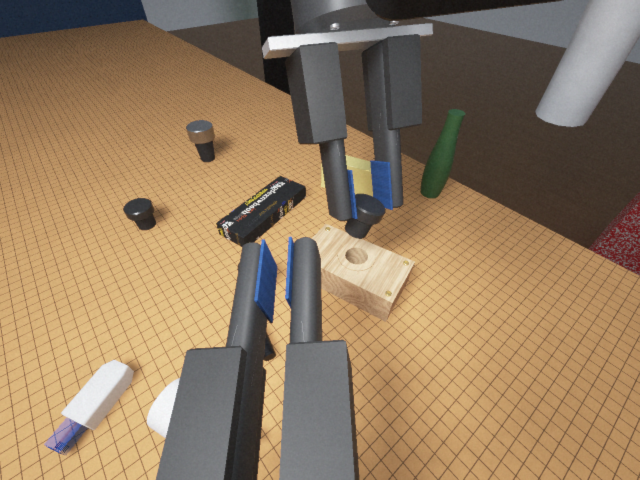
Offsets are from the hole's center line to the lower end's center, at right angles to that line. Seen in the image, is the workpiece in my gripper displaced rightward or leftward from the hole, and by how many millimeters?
Leftward, 3.6 mm

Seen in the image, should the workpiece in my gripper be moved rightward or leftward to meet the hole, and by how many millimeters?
Rightward, 3.6 mm

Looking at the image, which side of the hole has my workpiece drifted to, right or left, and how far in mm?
Left, 3.6 mm

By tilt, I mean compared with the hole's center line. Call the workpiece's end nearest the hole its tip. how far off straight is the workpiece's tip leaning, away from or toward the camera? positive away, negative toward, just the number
-9°

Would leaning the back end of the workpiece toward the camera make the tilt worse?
No

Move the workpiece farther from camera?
Yes

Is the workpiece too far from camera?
No

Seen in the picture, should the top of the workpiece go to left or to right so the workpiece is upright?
left

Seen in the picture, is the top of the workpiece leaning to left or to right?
right

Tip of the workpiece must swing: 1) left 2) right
2
